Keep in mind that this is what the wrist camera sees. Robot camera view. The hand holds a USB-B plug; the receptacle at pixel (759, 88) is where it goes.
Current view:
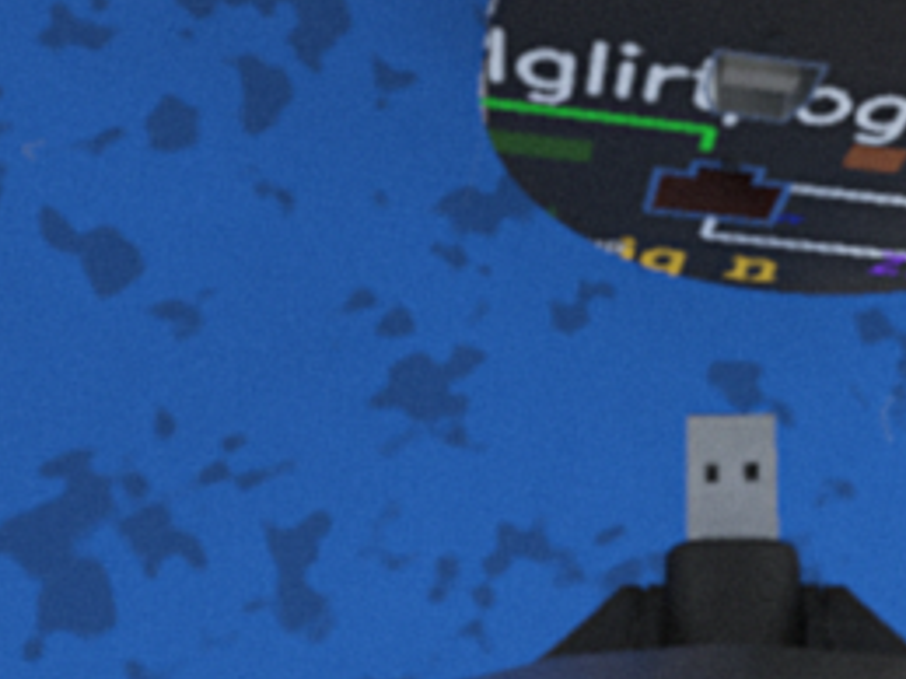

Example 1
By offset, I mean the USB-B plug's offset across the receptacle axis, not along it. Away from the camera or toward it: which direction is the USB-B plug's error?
Away from the camera.

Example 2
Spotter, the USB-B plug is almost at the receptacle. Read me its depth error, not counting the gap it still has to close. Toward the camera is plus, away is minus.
-20.7 mm

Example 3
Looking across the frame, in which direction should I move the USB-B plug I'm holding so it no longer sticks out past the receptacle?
To the right.

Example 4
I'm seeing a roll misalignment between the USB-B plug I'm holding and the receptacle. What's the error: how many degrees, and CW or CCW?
12° CCW

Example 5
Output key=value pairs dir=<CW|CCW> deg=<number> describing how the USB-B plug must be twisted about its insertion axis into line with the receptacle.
dir=CW deg=12

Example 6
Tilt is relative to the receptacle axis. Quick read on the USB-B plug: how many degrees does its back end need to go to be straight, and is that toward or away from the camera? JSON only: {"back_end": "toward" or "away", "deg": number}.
{"back_end": "away", "deg": 3}

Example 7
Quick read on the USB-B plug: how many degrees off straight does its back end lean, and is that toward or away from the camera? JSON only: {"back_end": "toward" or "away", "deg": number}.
{"back_end": "toward", "deg": 3}

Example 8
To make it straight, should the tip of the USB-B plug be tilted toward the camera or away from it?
The tip should be tilted 3° toward the camera.
